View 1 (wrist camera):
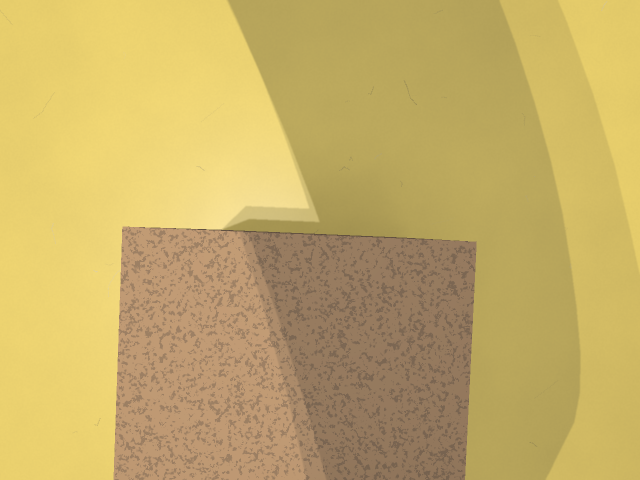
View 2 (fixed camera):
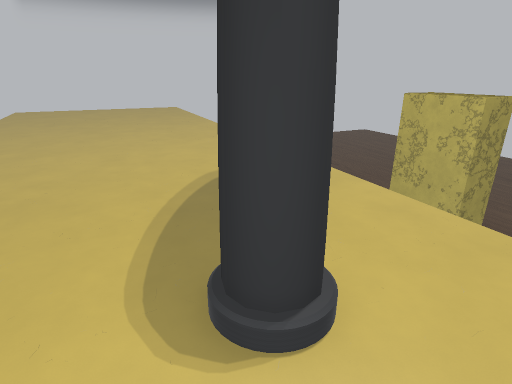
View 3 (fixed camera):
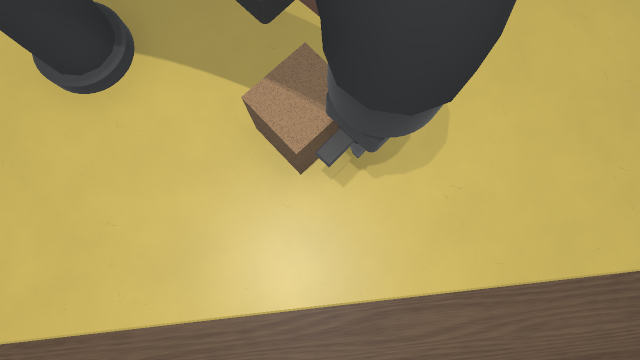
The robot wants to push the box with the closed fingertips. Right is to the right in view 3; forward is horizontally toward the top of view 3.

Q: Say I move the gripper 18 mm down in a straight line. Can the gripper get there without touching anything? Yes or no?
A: No
